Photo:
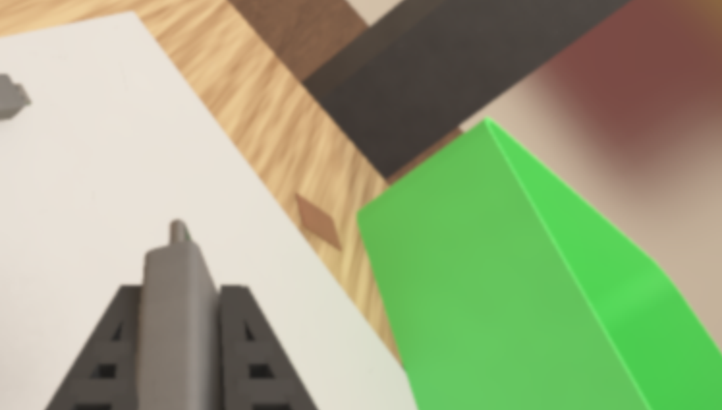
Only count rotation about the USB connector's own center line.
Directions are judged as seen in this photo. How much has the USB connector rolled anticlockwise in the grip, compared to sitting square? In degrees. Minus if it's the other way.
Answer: 18
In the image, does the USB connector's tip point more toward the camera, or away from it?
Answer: Away
